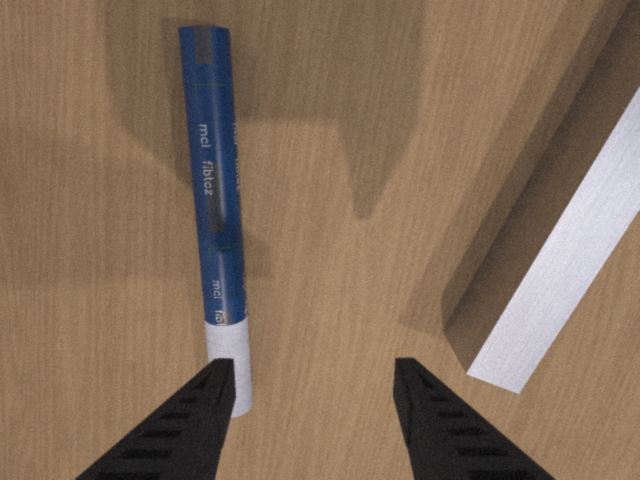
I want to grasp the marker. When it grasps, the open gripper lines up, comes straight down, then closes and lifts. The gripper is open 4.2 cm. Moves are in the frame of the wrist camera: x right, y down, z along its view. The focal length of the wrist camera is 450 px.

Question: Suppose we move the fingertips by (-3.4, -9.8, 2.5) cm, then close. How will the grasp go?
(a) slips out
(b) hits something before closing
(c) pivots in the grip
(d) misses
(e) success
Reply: e

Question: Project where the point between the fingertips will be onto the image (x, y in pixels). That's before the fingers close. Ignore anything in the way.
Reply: (208, 47)

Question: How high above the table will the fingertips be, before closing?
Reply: 0.7 cm
